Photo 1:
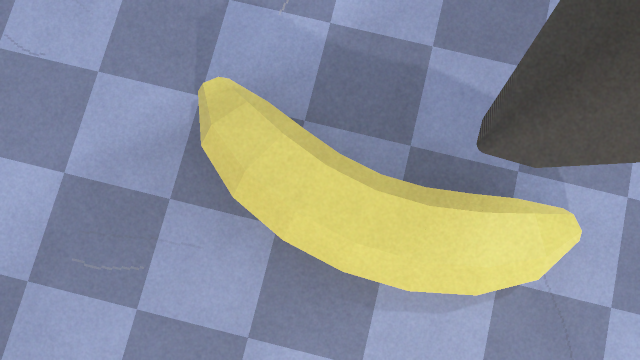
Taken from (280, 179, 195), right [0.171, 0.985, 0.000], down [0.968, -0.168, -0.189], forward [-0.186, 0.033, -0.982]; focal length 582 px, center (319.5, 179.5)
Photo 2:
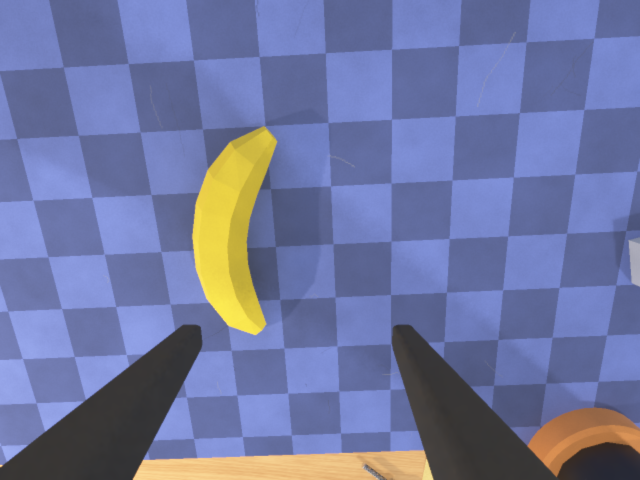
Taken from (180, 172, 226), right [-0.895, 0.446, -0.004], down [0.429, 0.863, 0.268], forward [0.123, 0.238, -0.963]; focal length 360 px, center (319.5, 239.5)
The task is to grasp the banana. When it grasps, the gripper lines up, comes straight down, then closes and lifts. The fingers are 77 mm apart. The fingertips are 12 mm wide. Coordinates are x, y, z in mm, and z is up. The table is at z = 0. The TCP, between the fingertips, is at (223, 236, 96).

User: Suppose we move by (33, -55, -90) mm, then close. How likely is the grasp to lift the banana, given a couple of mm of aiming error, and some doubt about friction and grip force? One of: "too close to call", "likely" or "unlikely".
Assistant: likely

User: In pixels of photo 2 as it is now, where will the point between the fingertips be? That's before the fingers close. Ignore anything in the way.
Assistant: (219, 209)

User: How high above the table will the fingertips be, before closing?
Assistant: 5 mm

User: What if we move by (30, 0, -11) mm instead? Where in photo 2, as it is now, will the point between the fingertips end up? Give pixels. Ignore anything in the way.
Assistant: (239, 349)

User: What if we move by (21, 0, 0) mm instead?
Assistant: (251, 356)

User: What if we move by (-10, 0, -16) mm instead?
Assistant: (319, 308)

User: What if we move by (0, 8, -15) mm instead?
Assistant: (307, 333)

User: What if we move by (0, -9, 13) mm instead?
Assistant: (282, 334)

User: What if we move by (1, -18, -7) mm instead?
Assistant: (275, 292)

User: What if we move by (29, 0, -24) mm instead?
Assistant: (246, 333)

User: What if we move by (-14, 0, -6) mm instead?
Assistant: (328, 315)
